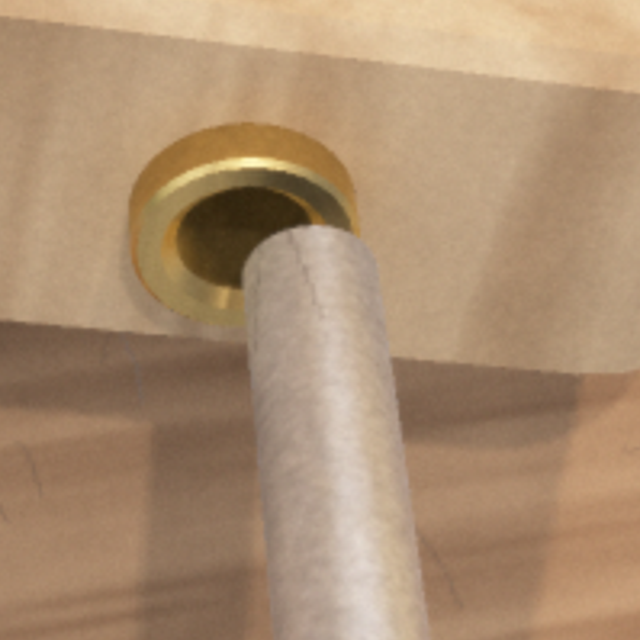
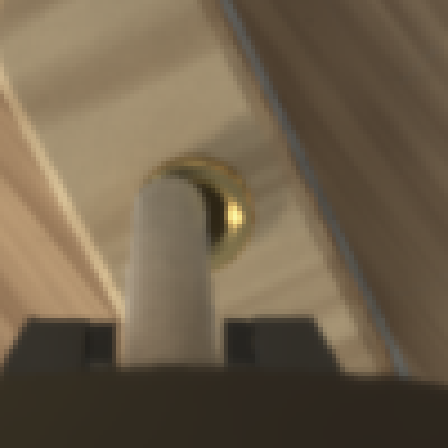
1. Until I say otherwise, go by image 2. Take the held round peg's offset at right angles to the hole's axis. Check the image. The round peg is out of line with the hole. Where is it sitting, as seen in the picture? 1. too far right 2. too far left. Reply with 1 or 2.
2
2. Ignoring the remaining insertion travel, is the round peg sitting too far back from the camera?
No.
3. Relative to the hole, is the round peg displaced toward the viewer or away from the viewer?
Toward the viewer
